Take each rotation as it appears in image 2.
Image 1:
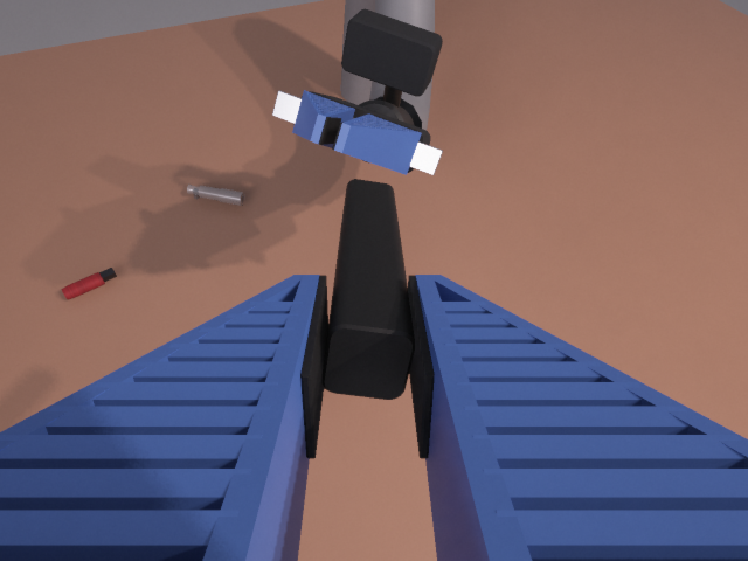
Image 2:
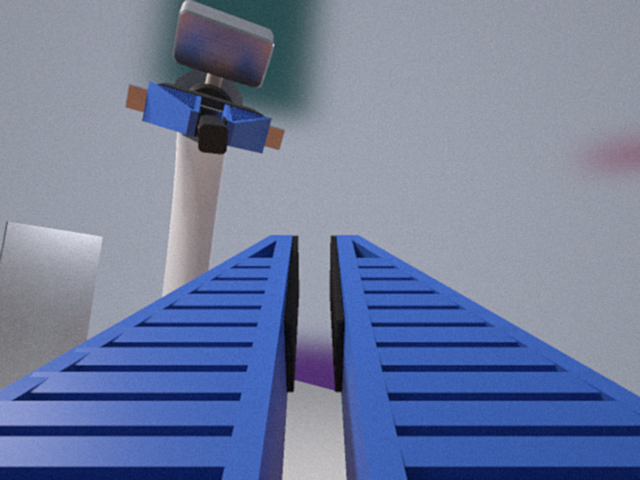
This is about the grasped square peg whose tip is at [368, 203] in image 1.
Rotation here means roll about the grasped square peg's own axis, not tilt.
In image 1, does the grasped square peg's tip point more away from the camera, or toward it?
Away
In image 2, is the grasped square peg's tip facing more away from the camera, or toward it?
Toward
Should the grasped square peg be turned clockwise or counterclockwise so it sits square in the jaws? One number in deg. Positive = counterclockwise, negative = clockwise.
-8.9
